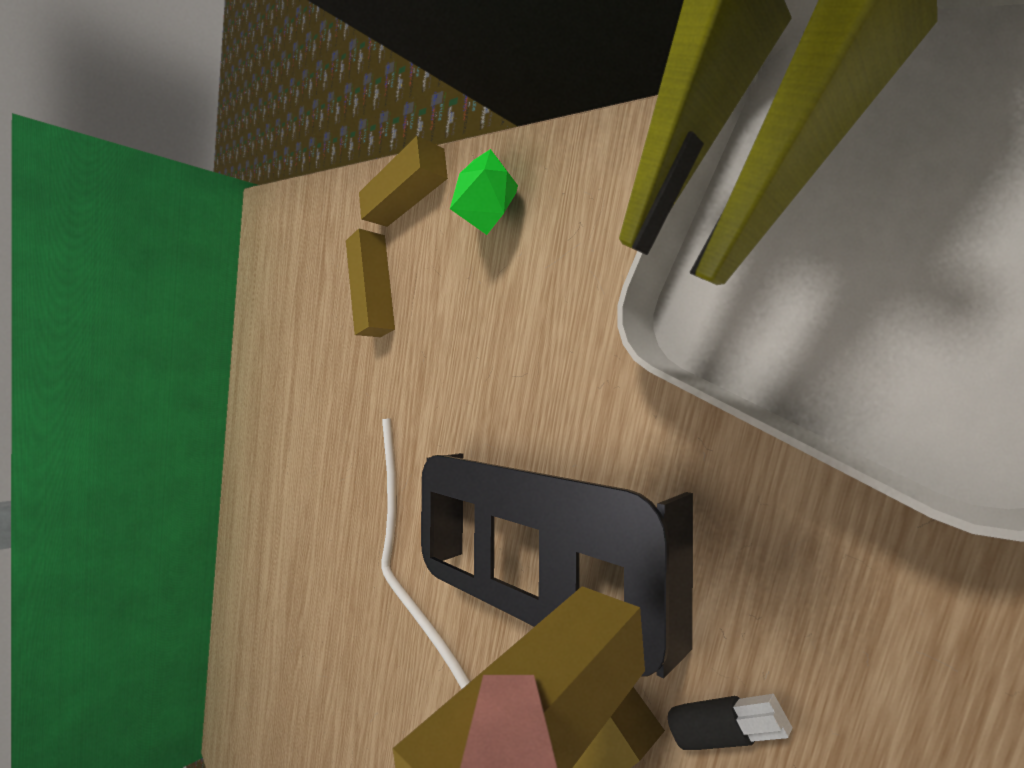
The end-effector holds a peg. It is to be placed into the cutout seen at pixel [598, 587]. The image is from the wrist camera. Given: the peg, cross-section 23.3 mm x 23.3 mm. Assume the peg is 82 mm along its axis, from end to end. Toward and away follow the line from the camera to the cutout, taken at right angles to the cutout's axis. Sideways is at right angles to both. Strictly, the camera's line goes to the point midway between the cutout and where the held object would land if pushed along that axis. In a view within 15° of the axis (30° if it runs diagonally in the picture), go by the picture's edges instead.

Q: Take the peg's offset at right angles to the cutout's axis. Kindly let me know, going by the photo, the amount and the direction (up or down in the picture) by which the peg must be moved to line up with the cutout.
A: Up, 14.0 mm
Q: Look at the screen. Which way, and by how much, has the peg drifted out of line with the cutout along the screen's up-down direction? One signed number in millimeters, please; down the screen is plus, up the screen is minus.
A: +14.0 mm
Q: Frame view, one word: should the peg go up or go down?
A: up
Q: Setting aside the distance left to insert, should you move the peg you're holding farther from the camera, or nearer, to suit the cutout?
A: Farther
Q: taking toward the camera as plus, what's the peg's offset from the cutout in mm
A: +16.5 mm
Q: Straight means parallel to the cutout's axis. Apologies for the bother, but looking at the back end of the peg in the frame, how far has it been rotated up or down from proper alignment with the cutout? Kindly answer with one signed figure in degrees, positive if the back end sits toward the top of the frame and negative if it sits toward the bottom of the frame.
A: -8°
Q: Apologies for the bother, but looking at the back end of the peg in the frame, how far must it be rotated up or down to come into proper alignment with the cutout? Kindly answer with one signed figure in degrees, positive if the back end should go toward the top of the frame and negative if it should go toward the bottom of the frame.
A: +8°
